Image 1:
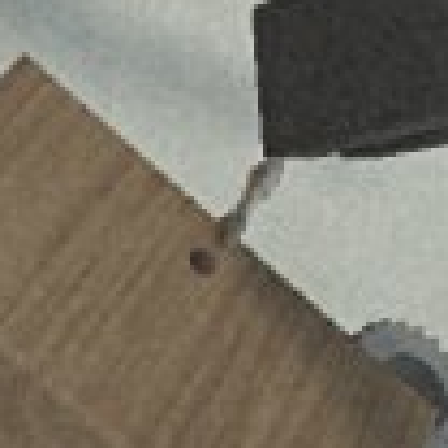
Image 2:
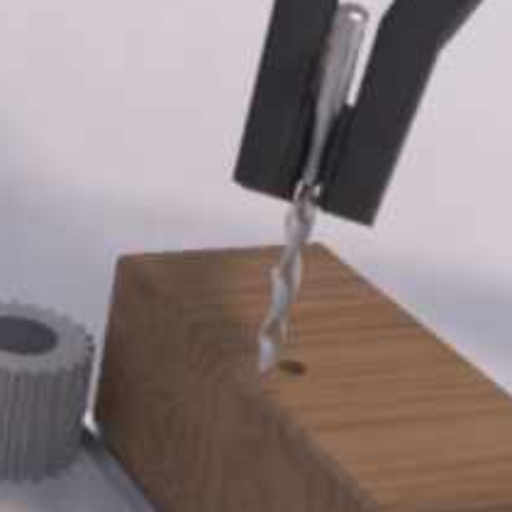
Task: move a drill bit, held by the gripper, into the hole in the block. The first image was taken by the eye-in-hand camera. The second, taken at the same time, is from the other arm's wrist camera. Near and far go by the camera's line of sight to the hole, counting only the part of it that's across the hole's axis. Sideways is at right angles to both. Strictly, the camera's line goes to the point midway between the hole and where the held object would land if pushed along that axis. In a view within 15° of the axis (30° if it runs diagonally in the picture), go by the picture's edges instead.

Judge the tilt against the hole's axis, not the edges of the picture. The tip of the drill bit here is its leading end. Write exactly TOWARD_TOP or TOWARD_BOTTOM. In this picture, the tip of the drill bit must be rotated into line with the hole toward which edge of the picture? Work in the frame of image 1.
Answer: TOWARD_TOP

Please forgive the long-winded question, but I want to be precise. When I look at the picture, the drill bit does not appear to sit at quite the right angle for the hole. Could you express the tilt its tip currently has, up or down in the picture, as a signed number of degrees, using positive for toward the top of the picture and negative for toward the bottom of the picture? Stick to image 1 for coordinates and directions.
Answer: -10°

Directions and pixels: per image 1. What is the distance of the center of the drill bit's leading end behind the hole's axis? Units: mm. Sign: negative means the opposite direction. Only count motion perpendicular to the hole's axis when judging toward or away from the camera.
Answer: 5.1

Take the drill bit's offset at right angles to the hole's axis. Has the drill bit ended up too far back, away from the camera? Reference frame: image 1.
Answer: Yes
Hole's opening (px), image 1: (203, 262)
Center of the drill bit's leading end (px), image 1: (220, 240)
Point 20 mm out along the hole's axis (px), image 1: (282, 189)
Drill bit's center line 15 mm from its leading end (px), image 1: (267, 172)
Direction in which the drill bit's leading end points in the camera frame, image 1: [-0.41, 0.60, 0.69]
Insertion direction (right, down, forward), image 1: [-0.51, 0.47, 0.72]
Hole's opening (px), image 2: (291, 367)
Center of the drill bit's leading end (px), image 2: (262, 365)
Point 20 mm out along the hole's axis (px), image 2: (314, 252)
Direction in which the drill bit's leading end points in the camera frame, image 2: [-0.09, 0.87, 0.49]
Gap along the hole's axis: 0.5 mm
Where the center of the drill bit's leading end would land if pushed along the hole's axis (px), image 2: (262, 368)
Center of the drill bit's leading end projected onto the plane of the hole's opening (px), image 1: (218, 241)
